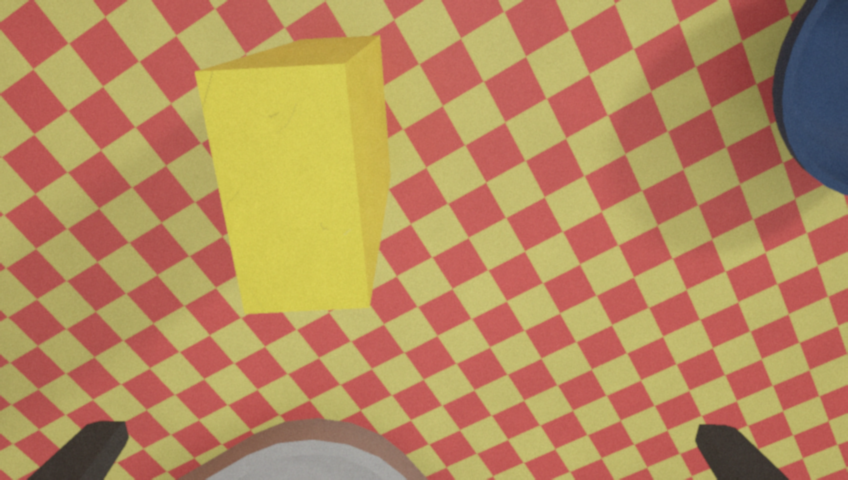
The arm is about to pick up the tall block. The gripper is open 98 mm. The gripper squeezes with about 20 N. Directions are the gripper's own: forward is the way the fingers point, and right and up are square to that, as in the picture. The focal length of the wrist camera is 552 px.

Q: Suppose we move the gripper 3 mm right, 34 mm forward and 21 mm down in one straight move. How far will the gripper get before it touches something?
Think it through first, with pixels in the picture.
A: Path of the gripper's tip: (414, 430) to (426, 398)
Height above the table: 118 mm to 84 mm
Nothing is in the way.
Answer: All the way
